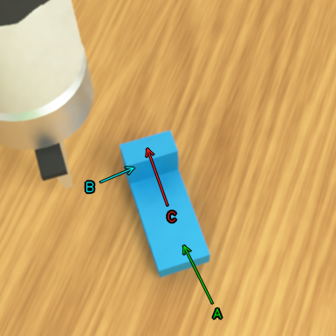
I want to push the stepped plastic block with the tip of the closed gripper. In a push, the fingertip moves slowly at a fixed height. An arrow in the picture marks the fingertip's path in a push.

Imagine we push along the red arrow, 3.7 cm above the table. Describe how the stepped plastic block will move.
It slides along with almost no turn.
